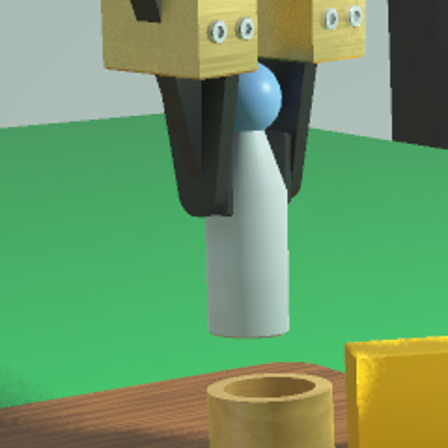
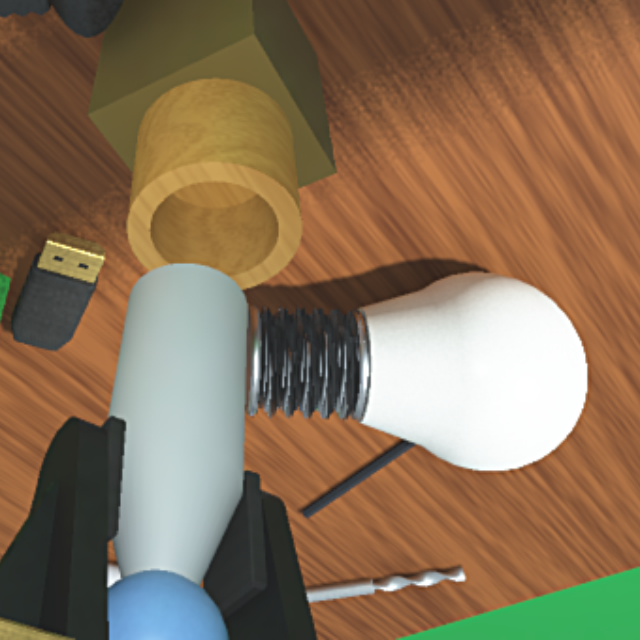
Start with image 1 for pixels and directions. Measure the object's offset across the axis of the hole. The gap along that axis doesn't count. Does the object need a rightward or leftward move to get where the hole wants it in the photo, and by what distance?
Rightward, 3.7 mm
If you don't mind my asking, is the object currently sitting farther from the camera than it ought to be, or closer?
farther
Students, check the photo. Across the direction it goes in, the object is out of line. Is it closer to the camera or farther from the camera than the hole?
Farther
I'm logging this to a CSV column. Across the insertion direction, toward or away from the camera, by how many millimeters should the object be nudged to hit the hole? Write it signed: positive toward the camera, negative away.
4.0
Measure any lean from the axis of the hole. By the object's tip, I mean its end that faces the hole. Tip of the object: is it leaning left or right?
Left.
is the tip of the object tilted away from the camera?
no
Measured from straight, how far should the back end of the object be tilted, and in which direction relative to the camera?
2°, toward the camera
